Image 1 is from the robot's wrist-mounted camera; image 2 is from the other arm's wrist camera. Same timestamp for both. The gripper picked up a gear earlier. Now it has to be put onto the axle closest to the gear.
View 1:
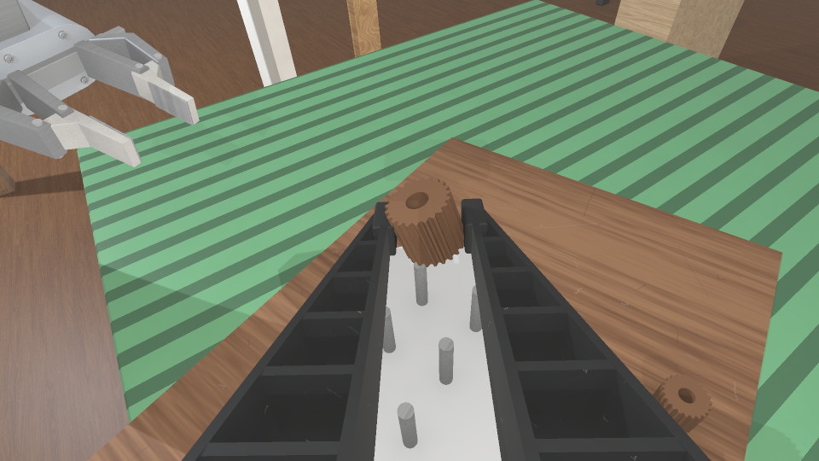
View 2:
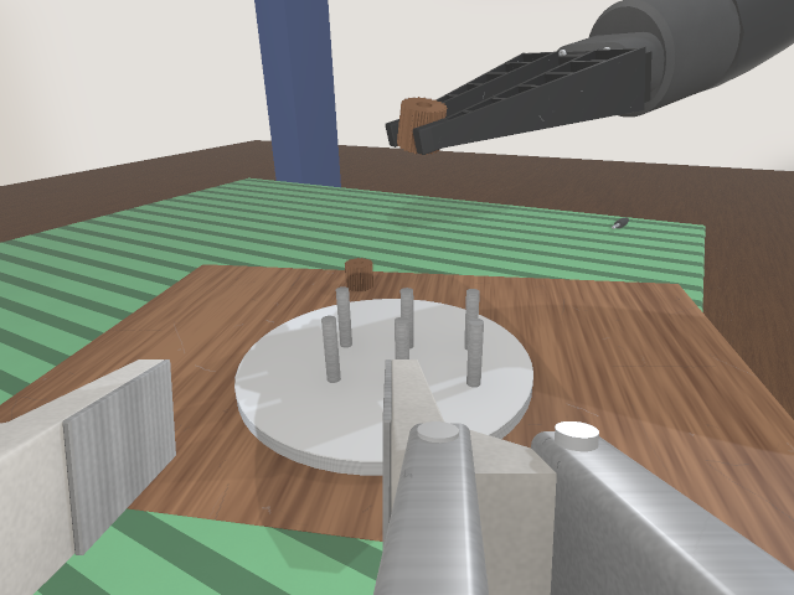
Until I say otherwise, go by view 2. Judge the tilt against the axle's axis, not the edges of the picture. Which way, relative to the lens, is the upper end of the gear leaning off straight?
Toward the lens

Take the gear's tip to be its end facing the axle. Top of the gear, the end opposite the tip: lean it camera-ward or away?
Away

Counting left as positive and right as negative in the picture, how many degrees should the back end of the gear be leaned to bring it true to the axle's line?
7°

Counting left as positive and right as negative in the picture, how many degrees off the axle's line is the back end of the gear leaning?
-7°

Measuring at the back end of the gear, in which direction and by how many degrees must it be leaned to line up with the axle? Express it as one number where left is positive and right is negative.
+7°

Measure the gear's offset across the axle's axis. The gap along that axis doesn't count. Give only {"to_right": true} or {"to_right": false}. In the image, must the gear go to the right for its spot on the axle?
{"to_right": false}

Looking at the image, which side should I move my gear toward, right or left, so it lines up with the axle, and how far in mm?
Left, 7.6 mm

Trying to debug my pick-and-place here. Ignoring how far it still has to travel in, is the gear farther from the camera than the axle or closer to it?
Closer

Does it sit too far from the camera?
No.
